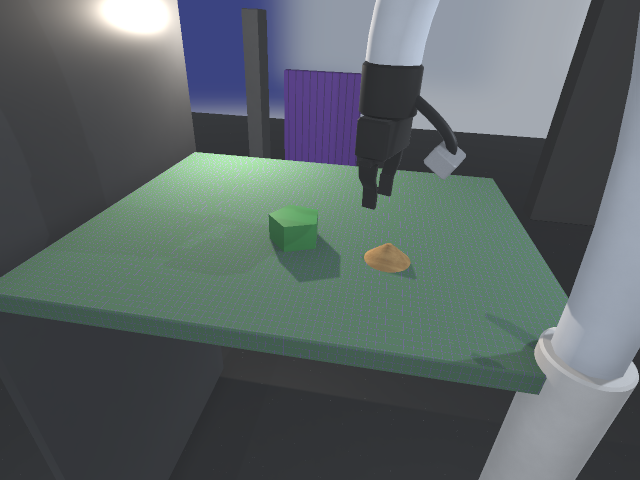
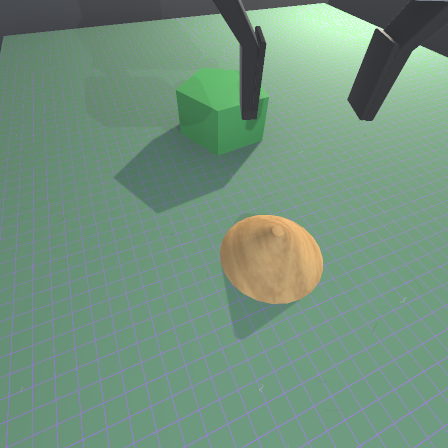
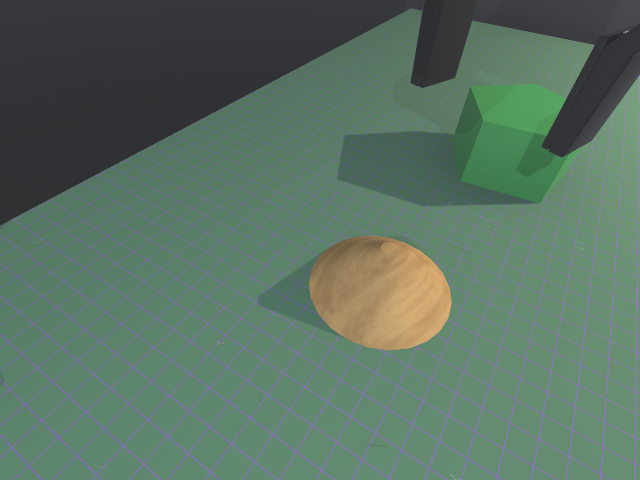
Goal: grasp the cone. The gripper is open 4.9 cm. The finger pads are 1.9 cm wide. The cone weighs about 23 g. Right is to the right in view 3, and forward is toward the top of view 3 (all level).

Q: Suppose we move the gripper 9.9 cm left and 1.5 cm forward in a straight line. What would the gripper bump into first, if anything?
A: Nothing
